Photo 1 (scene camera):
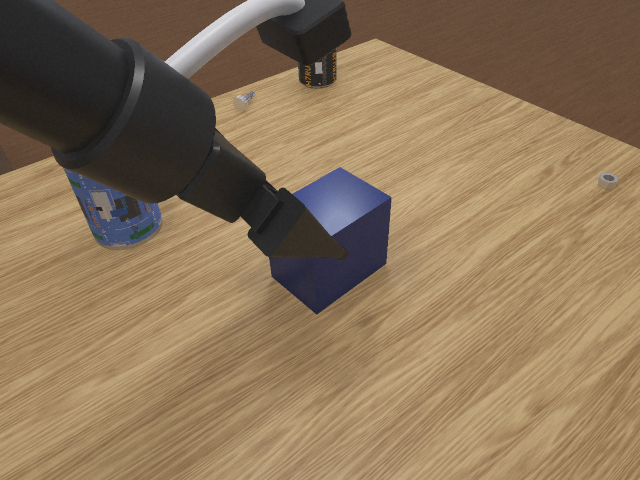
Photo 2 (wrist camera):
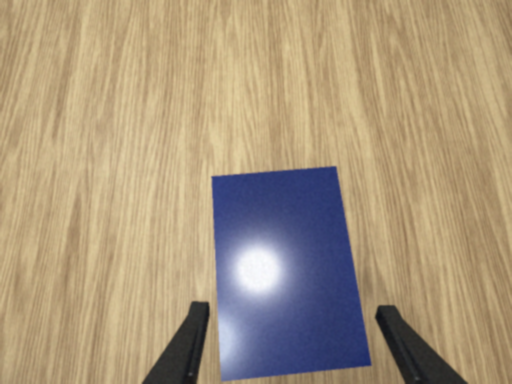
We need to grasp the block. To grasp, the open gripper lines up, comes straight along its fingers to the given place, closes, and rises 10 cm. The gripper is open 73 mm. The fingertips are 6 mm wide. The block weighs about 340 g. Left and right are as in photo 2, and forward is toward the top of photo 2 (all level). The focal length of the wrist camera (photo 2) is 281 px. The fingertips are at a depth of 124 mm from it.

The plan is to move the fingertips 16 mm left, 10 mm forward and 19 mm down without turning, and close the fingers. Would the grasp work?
No.
